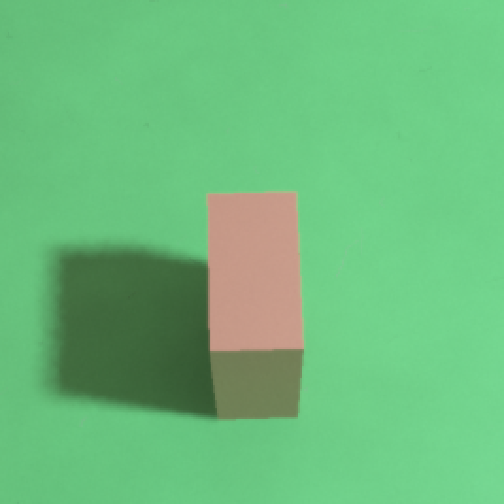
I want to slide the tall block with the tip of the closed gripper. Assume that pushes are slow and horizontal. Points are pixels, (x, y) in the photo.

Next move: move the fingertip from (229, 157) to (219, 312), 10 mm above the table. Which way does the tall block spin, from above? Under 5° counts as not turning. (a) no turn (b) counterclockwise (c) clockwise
b
